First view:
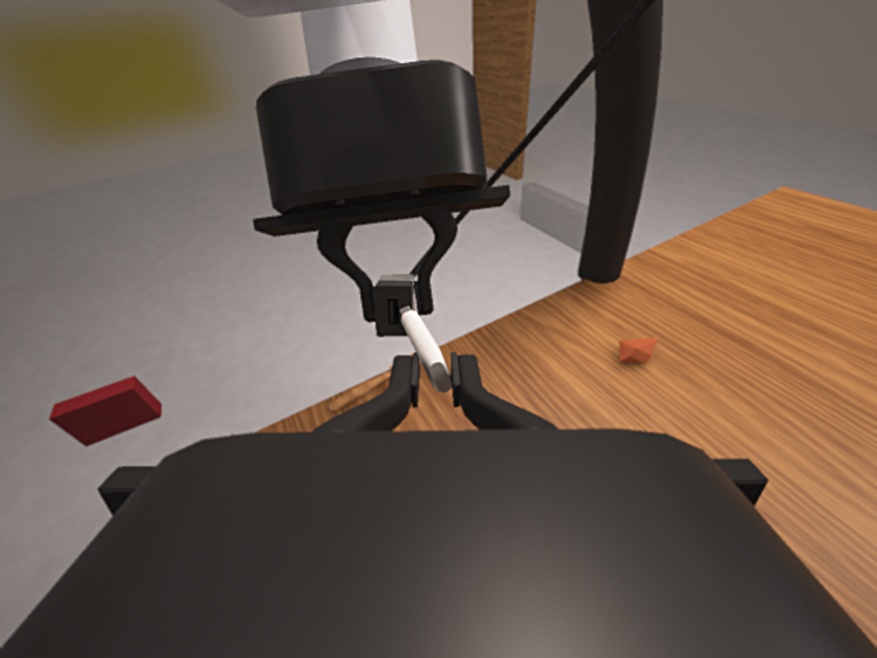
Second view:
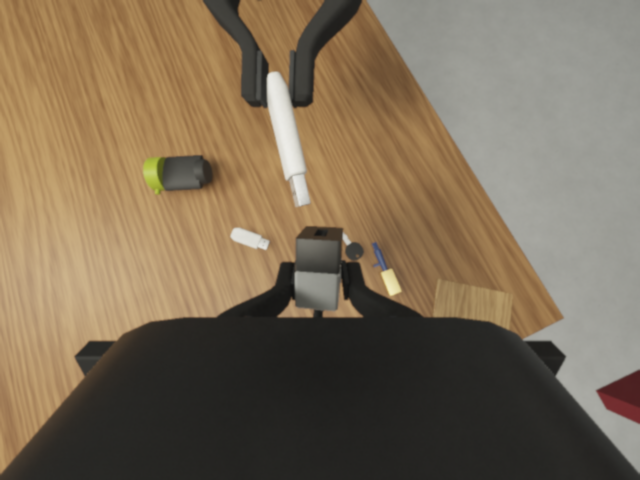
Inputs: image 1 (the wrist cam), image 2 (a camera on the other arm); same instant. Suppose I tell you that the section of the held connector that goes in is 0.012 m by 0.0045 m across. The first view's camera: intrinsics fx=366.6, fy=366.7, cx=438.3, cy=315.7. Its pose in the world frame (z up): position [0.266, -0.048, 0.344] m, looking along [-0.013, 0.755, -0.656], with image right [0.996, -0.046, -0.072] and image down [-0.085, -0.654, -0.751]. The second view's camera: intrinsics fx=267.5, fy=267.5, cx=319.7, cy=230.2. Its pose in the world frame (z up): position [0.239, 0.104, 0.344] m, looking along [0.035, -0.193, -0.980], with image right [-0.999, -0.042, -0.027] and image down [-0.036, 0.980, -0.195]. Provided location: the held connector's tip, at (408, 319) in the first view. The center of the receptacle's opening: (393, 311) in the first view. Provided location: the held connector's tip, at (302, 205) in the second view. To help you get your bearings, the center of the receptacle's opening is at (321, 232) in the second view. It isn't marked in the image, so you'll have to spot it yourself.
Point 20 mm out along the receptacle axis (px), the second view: (322, 183)
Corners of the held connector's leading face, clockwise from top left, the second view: (295, 207), (299, 206), (310, 203), (305, 205)
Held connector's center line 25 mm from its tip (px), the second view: (288, 144)
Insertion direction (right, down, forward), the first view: [-0.01, -0.29, 0.96]
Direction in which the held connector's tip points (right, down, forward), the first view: [-0.27, -0.36, 0.89]
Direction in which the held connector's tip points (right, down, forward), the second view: [0.22, 0.97, 0.10]
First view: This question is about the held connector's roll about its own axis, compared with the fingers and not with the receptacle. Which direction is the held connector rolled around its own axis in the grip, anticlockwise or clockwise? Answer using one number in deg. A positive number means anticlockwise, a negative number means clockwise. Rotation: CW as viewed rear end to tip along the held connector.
20
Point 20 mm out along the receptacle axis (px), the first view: (388, 325)
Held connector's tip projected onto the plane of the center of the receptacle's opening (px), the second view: (302, 231)
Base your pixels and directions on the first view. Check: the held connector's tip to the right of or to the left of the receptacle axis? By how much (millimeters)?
7.7 mm right
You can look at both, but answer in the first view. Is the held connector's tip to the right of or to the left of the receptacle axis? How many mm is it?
7.7 mm right
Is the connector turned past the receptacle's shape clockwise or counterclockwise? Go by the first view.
counterclockwise
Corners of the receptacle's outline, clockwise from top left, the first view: (387, 298), (398, 298), (399, 324), (388, 324)
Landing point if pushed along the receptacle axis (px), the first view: (410, 311)
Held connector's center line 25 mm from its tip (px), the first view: (422, 343)
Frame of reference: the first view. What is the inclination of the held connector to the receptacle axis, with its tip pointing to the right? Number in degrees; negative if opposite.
-16
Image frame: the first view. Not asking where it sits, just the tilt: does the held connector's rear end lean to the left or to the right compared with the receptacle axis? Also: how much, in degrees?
16° right
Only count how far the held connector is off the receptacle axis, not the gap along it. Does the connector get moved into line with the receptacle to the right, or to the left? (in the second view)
right
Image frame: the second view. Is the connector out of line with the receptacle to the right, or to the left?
left
